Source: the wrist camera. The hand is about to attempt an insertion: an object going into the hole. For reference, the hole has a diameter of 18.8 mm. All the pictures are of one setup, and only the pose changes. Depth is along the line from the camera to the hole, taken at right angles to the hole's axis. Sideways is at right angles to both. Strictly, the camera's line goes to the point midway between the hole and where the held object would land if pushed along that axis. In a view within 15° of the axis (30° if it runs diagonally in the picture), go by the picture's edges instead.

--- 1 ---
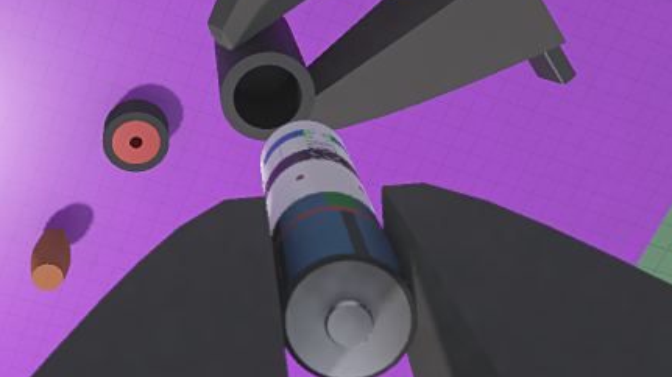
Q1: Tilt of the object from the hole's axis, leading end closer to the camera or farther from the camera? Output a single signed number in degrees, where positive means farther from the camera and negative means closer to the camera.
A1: +8
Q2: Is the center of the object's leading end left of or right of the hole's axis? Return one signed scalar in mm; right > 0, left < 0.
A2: +4.1
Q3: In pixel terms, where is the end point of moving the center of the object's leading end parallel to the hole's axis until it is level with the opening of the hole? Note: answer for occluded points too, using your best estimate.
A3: (278, 78)

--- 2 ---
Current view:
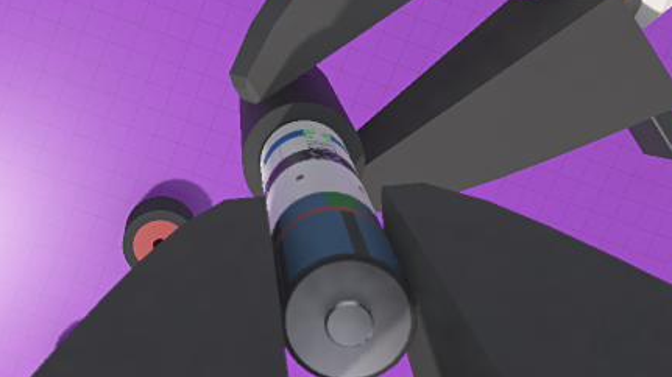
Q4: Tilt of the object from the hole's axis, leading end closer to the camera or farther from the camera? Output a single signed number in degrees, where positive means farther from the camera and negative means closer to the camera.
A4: 0
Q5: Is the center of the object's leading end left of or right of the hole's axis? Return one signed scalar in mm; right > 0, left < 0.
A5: +0.1
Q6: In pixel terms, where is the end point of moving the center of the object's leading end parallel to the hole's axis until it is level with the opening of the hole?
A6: (304, 162)

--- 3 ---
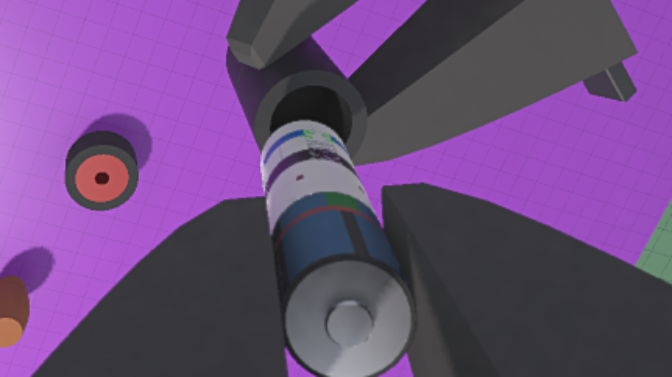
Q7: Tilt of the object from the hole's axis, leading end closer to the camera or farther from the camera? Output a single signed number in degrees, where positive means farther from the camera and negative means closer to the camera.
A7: +9
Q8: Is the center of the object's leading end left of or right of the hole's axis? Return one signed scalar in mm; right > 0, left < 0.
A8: -5.3
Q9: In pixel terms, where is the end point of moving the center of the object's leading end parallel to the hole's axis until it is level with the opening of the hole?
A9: (292, 141)

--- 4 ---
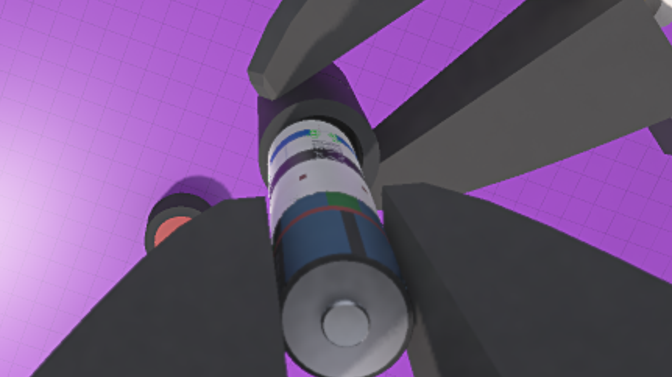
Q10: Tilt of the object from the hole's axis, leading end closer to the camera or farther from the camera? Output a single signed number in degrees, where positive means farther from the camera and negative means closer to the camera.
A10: 0
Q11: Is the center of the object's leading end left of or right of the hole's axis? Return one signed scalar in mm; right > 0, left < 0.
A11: -1.7
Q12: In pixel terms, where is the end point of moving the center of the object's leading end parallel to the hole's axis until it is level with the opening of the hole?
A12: (310, 159)

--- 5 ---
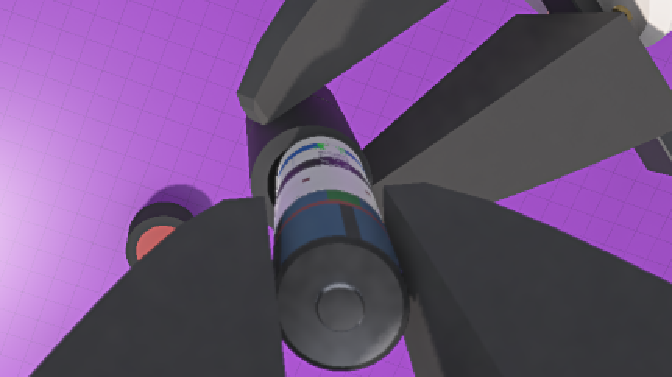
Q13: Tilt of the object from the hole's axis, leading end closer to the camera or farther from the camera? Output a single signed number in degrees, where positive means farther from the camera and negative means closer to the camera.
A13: +6
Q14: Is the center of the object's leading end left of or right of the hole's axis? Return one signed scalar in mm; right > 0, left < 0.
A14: +2.2
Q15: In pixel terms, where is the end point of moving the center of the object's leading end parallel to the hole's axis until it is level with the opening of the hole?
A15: (320, 177)

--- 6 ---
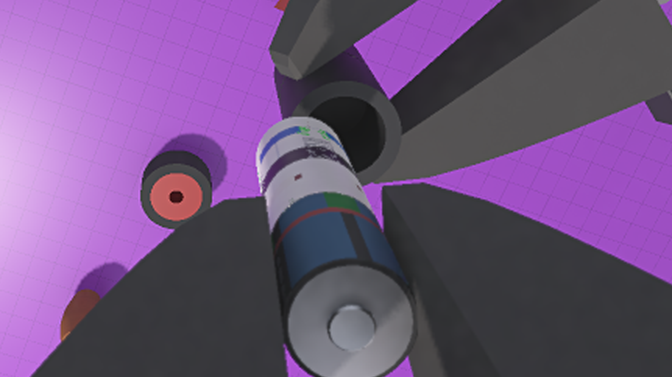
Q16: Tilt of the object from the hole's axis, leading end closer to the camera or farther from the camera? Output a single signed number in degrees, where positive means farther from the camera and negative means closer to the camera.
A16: +2
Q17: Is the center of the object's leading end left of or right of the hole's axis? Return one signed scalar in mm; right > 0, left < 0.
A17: -10.7
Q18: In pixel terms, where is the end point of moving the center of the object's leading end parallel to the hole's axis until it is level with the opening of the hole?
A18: (294, 137)

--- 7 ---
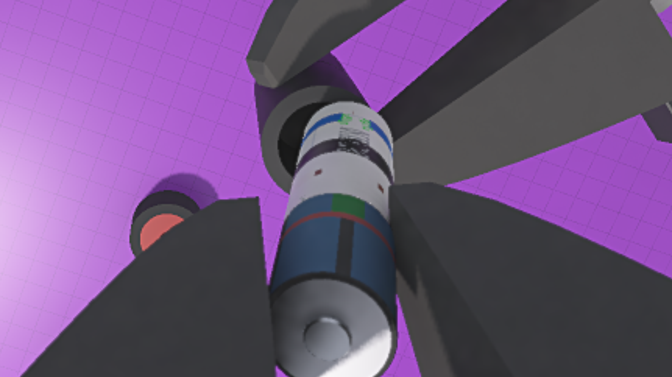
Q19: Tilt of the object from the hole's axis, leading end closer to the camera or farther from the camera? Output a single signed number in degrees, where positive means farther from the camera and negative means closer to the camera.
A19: -2
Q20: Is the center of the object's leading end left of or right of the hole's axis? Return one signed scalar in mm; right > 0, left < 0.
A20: +5.2
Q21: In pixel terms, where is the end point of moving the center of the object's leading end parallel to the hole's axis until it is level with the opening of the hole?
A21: (346, 139)

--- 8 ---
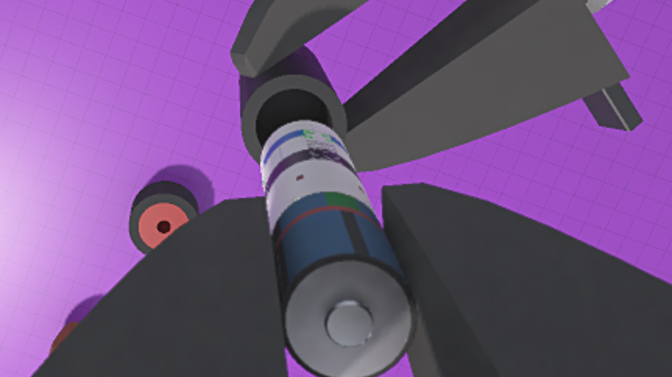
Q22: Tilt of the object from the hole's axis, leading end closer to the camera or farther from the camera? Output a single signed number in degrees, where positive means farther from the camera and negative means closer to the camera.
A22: 0
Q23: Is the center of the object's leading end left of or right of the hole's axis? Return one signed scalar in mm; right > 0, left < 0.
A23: 0.0
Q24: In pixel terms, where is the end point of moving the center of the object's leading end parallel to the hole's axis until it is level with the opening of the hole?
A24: (294, 126)
